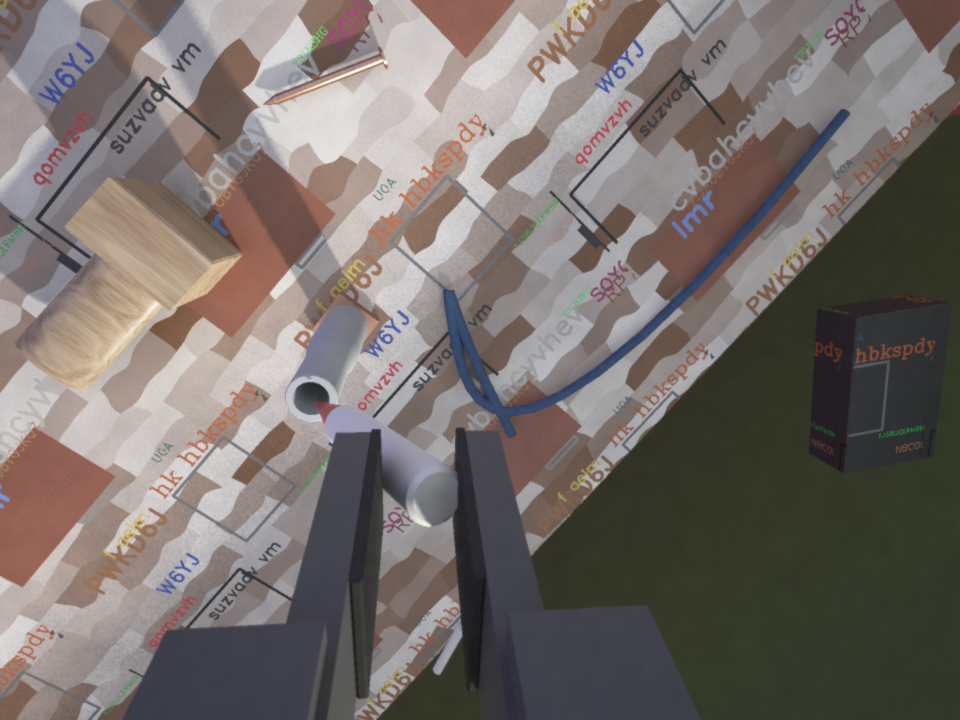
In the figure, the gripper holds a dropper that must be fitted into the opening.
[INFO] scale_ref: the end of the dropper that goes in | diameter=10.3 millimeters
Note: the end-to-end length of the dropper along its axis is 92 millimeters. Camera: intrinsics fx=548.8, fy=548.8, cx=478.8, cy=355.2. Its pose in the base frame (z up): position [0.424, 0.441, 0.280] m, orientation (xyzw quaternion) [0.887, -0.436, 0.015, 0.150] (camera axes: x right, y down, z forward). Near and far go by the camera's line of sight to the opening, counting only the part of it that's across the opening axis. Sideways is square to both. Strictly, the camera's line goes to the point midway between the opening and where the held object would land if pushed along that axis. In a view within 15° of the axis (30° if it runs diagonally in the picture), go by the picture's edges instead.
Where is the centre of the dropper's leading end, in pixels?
(319, 404)
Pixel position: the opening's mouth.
(311, 398)
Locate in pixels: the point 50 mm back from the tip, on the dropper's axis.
(366, 441)
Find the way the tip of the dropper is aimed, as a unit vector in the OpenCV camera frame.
[-0.49, -0.11, 0.87]
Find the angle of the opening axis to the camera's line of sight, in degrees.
25 degrees
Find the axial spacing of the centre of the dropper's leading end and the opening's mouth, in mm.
4.7 mm
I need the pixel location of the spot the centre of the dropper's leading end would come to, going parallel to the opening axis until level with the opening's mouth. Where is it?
(321, 399)
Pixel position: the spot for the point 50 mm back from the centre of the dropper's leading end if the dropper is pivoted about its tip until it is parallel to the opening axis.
(284, 486)
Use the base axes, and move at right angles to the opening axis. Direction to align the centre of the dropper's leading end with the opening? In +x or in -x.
-x
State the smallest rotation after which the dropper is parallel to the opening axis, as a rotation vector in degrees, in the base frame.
[-12, -23, -1]
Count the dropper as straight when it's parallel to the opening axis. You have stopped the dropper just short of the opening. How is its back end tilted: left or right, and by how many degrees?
Right, 16°
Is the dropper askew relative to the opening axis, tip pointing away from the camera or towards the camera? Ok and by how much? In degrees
Away, 20 degrees
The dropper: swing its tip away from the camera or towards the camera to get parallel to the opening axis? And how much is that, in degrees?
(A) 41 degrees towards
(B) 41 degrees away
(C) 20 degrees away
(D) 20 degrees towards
D
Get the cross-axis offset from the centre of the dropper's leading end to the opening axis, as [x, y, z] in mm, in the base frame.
[-2.0, 2.8, -0.2]
